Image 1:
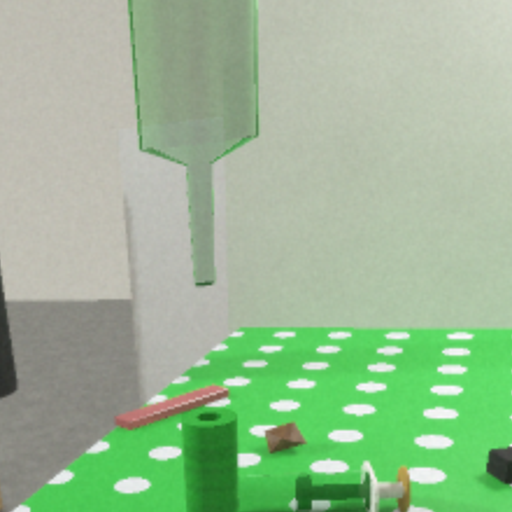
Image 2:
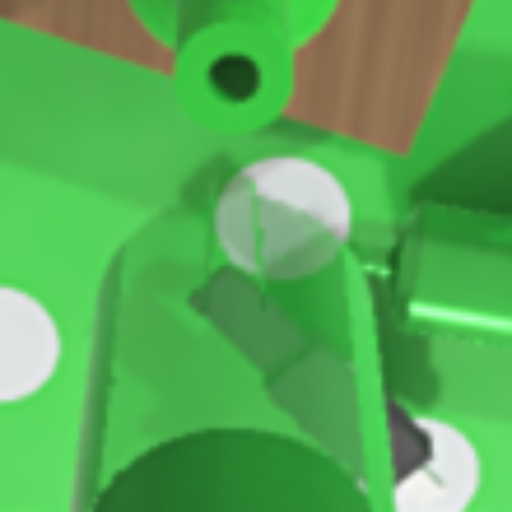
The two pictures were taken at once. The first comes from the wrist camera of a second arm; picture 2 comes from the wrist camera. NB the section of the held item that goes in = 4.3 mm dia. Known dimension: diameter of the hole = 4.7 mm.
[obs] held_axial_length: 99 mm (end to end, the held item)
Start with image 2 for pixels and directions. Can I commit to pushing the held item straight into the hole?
Yes. It's lined up and straight, so push it straight in.
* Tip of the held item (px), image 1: [204, 284]
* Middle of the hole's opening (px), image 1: [209, 416]
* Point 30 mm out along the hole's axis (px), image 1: [202, 243]
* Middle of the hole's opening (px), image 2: [233, 78]
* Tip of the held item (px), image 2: [233, 193]
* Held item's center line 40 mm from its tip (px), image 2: [233, 464]
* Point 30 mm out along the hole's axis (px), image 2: [234, 228]
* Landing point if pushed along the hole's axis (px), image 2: [233, 79]
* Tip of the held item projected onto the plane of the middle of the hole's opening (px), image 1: [209, 416]
